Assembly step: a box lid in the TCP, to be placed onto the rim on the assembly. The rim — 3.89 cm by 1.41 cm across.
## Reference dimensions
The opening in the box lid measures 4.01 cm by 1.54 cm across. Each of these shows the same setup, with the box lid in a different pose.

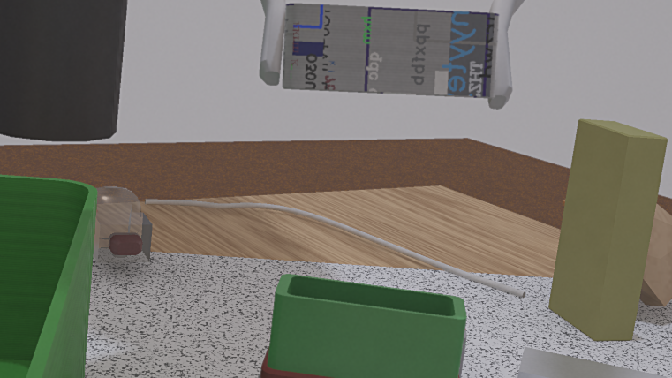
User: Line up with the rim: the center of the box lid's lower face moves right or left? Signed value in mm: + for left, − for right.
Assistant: -2.1
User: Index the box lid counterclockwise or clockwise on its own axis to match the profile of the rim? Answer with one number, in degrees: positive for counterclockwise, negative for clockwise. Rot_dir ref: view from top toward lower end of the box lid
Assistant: -6.9
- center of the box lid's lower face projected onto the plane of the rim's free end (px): [361, 287]
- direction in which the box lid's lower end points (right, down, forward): [-0.05, 1.00, 0.06]

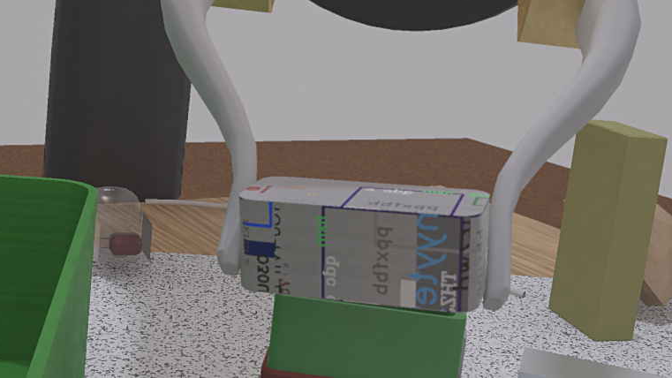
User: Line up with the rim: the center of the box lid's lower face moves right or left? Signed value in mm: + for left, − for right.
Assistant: -1.7
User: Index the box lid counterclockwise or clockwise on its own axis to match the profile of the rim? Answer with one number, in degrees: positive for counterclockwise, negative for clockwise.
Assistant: 11.3
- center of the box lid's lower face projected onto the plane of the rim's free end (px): [356, 341]
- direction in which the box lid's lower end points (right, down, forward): [0.00, 0.98, 0.20]

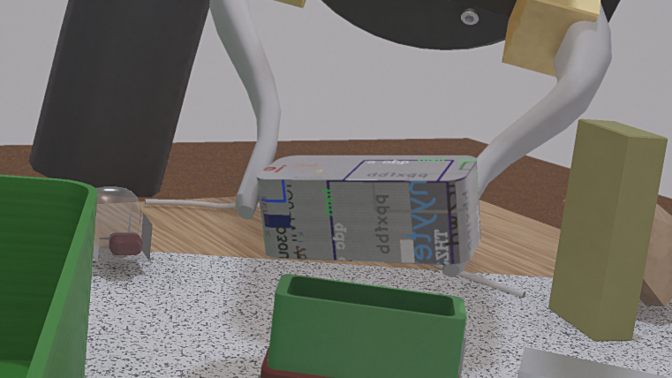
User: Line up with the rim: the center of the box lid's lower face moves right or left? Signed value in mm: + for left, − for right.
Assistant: -1.0
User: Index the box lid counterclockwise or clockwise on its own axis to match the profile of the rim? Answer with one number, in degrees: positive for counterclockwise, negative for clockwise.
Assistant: 14.6
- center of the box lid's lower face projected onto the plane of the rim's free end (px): [365, 299]
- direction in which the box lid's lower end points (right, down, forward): [0.09, 0.97, 0.23]

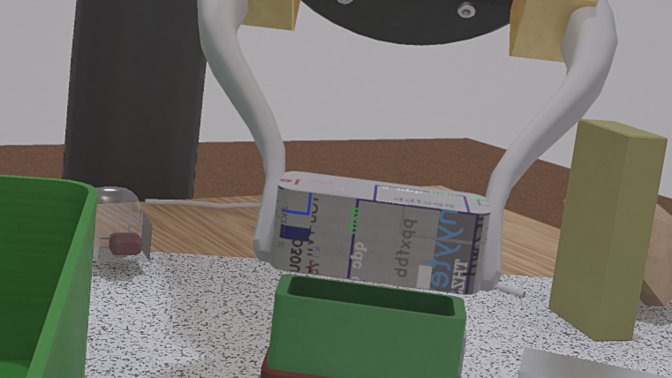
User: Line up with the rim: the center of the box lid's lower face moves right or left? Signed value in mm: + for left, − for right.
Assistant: 0.0
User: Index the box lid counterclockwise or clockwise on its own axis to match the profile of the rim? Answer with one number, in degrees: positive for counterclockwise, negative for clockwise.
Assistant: 0.0
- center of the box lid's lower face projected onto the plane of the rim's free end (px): [371, 295]
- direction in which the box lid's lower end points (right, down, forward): [-0.11, 0.98, 0.18]
